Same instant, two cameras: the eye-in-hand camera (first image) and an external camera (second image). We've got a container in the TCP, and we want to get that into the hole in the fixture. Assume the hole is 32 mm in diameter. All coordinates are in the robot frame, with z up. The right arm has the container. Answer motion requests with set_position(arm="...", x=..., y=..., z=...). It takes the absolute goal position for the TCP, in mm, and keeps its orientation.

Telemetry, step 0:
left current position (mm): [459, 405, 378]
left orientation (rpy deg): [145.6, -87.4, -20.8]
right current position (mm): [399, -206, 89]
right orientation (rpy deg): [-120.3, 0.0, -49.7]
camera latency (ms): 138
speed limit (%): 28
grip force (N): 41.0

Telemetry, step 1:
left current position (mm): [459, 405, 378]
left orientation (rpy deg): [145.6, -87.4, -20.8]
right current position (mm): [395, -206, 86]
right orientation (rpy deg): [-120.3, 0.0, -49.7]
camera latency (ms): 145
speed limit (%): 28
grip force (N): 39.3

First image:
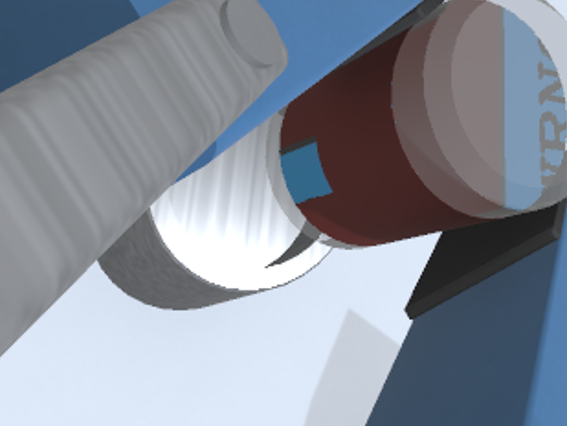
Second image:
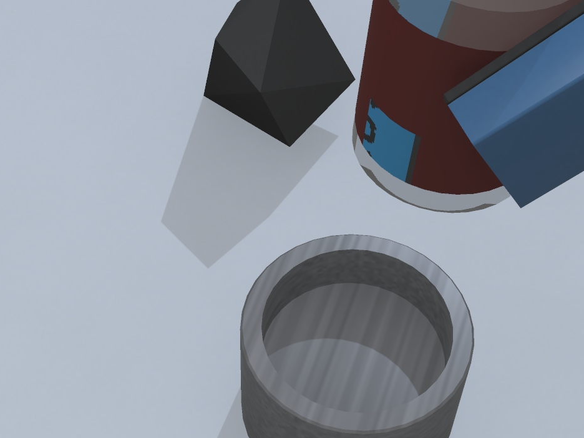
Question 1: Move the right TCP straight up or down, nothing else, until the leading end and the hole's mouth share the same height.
set_position(arm="right", x=395, y=-206, z=46)

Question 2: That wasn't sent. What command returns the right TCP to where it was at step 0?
set_position(arm="right", x=399, y=-206, z=89)
